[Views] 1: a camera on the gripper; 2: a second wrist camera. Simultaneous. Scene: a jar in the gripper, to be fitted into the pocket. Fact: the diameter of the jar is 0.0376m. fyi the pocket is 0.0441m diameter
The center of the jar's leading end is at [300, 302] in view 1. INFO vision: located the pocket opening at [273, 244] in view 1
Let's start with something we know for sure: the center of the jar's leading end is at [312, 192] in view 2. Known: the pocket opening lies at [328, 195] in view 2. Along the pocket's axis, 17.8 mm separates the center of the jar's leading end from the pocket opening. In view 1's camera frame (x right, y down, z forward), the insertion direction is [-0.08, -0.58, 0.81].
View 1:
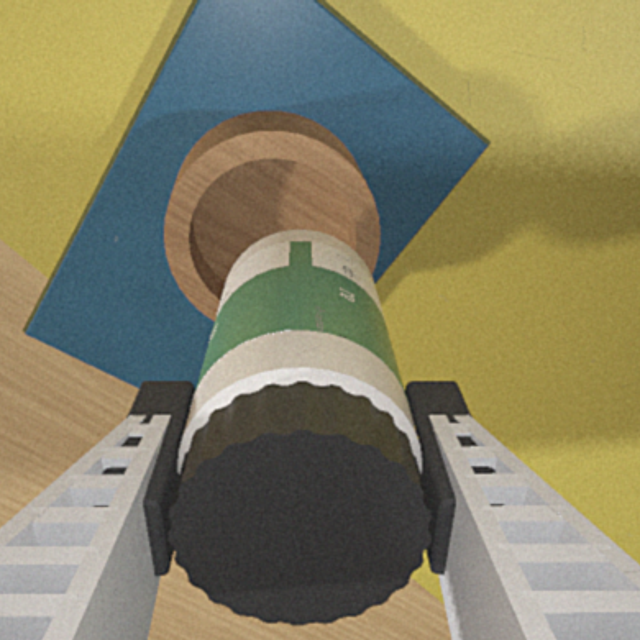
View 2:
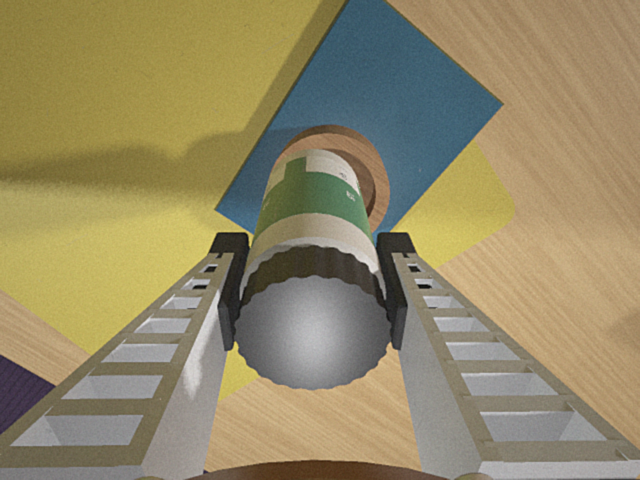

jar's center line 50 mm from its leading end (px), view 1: [300, 410]
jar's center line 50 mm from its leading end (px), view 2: [313, 259]
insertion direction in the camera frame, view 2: [0.04, -0.45, 0.89]
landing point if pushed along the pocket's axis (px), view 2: [315, 179]
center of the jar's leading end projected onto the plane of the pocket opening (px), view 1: [296, 272]
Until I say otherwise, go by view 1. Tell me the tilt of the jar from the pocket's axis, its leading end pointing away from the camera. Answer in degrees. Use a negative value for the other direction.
5
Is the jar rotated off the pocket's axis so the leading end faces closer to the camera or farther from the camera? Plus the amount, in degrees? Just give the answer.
farther, 5°
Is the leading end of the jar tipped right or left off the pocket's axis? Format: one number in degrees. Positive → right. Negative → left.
3
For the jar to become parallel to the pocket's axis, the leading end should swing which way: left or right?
left
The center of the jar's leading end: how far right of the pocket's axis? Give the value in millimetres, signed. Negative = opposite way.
5.3
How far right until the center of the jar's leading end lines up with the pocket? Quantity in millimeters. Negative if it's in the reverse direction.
-5.3
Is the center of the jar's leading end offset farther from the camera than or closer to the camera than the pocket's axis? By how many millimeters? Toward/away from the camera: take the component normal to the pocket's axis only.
farther, 8.4 mm
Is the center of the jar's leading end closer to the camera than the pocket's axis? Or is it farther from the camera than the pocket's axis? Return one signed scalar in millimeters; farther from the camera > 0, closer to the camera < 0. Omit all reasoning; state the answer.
8.4
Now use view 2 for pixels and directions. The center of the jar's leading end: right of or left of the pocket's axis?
left
